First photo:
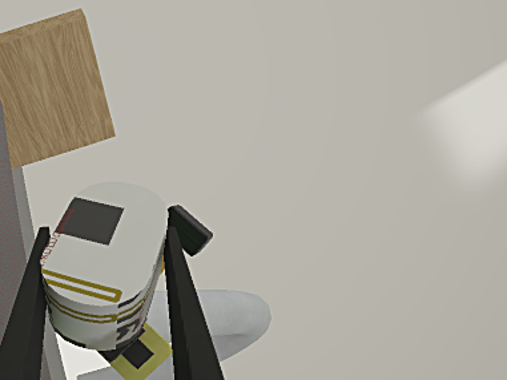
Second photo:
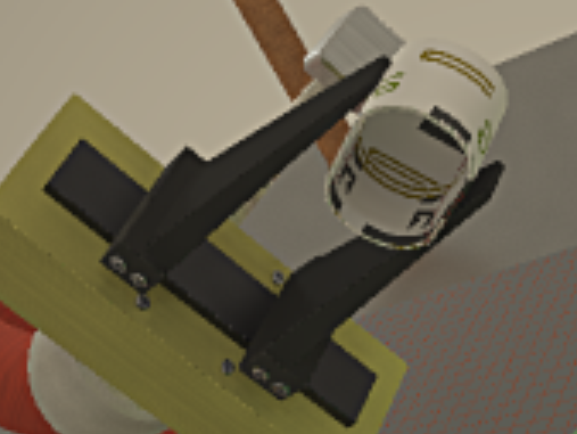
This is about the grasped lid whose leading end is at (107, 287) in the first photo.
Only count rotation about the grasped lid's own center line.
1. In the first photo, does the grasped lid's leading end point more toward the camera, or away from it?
away
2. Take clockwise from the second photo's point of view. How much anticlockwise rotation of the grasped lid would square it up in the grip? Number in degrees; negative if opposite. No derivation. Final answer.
-17.6
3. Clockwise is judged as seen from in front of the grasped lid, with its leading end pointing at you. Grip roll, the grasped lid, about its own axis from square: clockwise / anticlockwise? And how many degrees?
anticlockwise, 17.6°
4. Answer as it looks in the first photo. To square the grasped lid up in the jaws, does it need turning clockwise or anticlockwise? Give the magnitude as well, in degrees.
anticlockwise, 17.6°
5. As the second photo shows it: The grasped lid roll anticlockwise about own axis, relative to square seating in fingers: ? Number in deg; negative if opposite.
17.6
